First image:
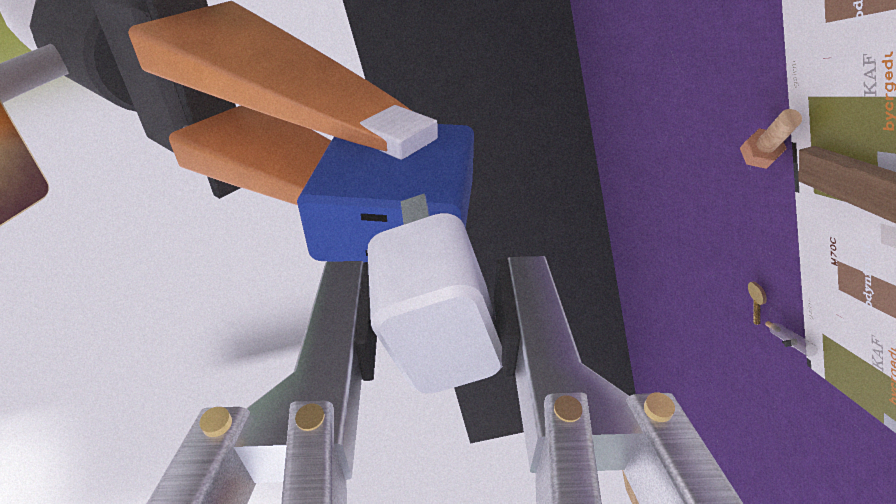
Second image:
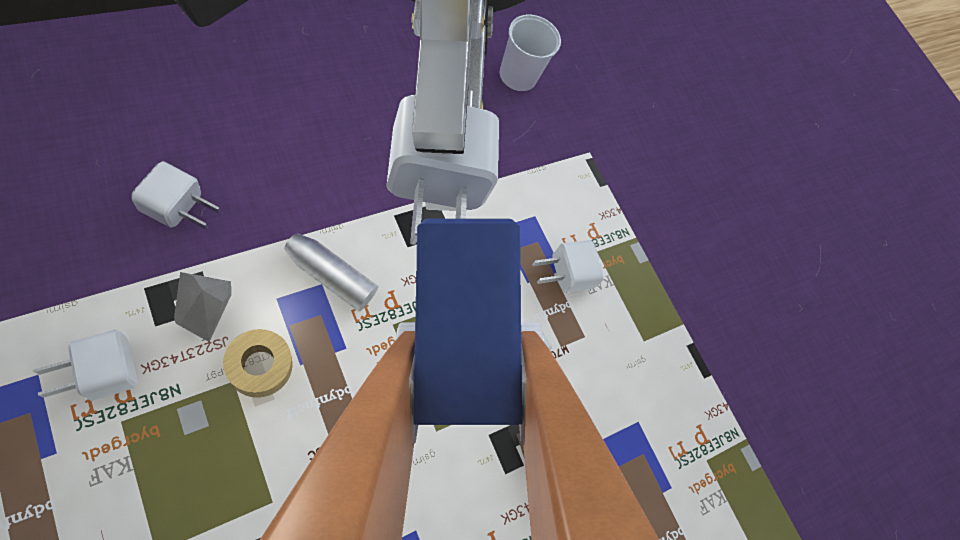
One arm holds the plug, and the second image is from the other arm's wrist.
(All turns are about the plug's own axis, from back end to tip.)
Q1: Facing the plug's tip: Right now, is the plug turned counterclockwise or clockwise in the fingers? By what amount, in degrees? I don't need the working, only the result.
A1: 17° clockwise
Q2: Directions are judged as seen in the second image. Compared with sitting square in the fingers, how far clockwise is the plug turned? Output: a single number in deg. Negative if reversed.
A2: 17
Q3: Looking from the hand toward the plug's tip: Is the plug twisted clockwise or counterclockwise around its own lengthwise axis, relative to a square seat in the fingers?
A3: Counterclockwise
